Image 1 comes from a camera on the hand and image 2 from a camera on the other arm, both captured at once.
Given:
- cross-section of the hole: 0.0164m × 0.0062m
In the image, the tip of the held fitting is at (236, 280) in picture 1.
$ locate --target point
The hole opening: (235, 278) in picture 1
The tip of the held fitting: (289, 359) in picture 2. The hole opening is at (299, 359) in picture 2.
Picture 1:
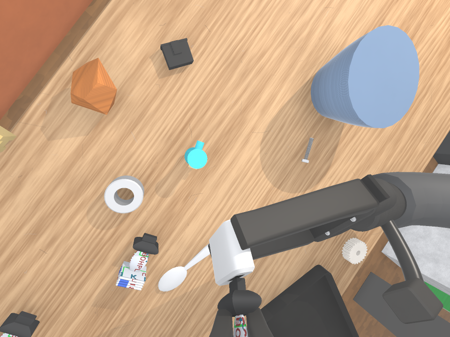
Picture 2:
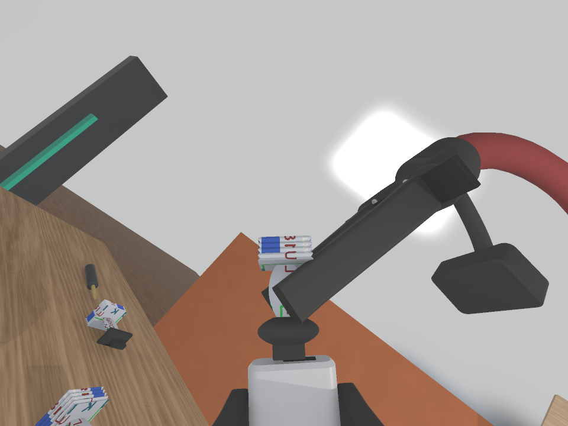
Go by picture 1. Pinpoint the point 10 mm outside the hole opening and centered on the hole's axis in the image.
(239, 295)
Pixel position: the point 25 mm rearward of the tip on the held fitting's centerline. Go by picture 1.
(239, 326)
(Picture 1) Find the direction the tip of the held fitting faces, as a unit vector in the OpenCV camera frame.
[-0.04, -0.77, 0.64]
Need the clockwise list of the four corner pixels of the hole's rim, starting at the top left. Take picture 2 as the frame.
(283, 358), (315, 356), (316, 360), (283, 361)
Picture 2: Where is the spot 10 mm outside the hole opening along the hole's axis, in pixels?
(298, 337)
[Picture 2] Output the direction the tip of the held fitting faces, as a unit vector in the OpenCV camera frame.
[0.04, 0.92, -0.39]
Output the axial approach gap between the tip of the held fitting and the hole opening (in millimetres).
0.9 mm
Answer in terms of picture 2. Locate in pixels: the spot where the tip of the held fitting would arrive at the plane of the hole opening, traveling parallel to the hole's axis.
(289, 361)
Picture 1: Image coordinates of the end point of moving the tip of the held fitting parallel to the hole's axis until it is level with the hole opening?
(236, 279)
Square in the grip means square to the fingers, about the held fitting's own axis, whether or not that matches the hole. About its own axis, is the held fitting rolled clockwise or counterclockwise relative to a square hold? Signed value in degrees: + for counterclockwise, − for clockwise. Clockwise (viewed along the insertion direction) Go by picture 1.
-22
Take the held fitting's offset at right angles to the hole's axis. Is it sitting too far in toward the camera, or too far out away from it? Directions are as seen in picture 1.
Too far out away from it
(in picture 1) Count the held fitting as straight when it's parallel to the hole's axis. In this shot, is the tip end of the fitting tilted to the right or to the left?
It's tilted to the right.
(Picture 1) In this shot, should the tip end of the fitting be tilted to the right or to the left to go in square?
It should be tilted to the left.
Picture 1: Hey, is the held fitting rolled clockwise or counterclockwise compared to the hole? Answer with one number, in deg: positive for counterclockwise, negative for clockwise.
2
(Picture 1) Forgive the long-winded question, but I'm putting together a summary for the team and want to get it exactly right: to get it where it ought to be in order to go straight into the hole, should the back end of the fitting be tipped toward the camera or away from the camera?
Away
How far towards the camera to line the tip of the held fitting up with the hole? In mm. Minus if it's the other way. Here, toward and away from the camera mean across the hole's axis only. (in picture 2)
-2.7
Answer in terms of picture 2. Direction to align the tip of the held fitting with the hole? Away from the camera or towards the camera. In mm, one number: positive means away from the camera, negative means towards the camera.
2.7
